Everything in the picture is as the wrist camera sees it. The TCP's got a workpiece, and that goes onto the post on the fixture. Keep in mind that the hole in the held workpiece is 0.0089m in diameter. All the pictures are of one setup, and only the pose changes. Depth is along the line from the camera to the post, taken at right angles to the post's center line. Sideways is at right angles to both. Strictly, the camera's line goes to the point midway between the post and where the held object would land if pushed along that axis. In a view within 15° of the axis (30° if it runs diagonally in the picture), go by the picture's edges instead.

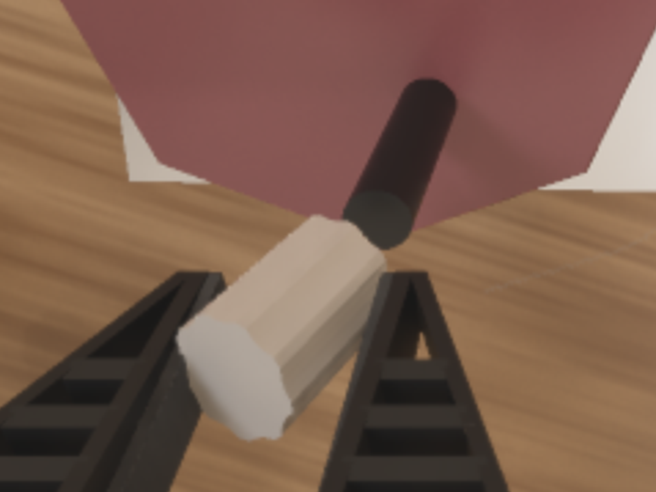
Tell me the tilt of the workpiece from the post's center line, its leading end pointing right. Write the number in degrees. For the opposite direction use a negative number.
19.4

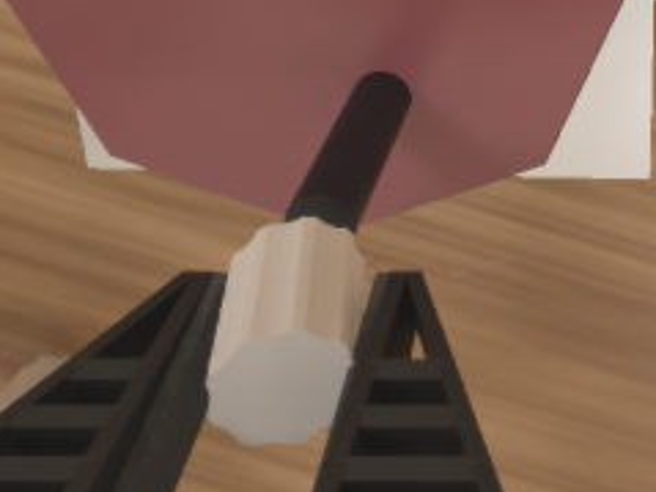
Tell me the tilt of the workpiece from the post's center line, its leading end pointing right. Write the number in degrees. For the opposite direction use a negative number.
-13.5

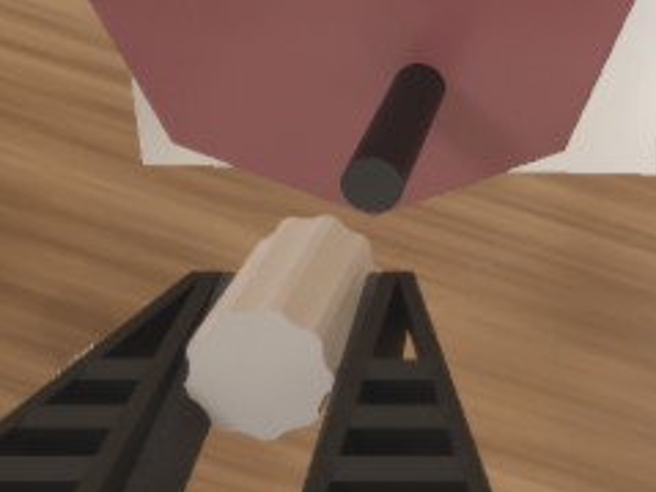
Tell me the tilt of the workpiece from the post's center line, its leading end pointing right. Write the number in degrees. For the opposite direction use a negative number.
2.1
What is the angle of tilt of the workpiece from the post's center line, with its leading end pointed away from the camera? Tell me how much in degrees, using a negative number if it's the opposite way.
4.4

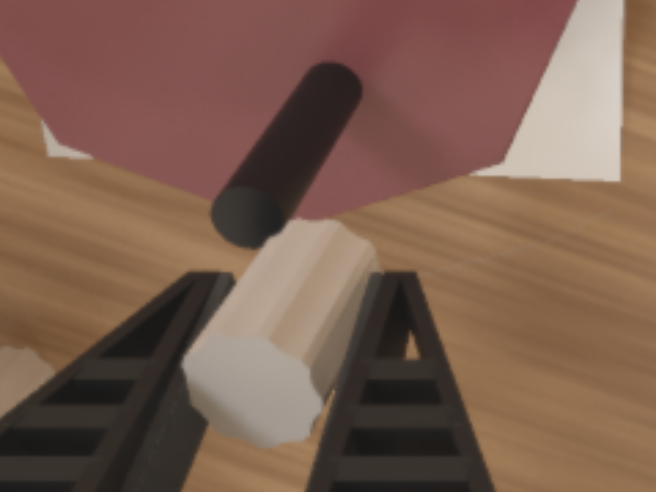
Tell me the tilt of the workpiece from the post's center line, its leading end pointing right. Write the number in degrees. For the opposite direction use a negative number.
3.8

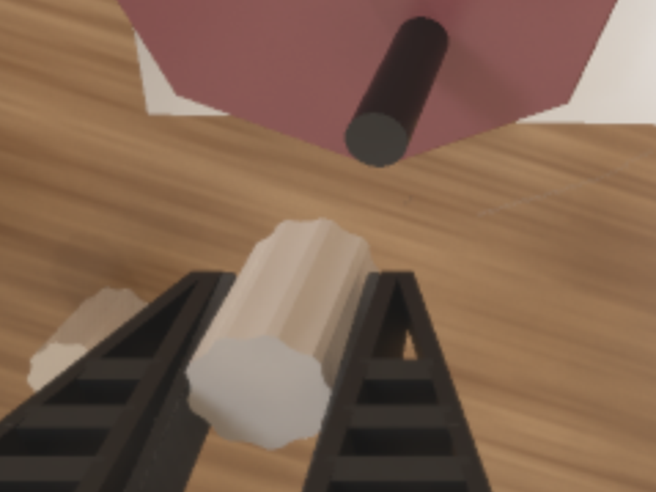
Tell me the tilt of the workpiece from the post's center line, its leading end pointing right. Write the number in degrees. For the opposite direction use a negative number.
0.0
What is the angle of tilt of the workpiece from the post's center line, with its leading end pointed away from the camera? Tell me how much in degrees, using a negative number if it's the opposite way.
0.0

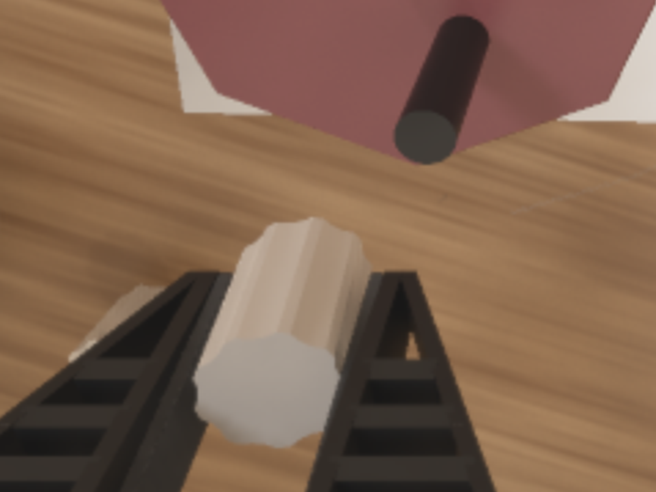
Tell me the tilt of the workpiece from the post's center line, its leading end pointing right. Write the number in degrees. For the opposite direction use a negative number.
-6.8
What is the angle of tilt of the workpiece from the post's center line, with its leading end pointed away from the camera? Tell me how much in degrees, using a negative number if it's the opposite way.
3.1

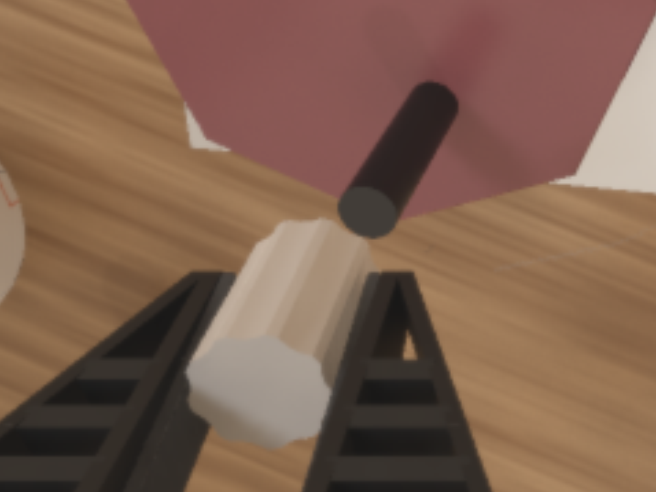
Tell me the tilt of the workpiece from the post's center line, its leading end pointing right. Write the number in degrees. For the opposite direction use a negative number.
-6.0

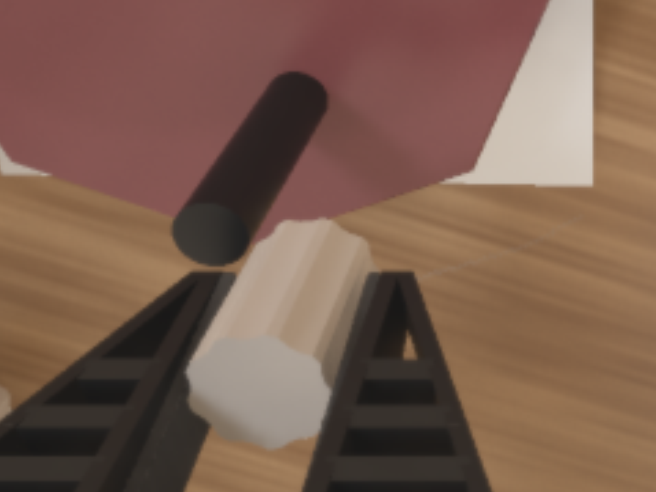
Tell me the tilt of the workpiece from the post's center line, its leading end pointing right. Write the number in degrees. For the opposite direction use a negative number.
0.0
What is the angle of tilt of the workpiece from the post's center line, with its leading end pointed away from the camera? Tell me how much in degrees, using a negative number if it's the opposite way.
0.0
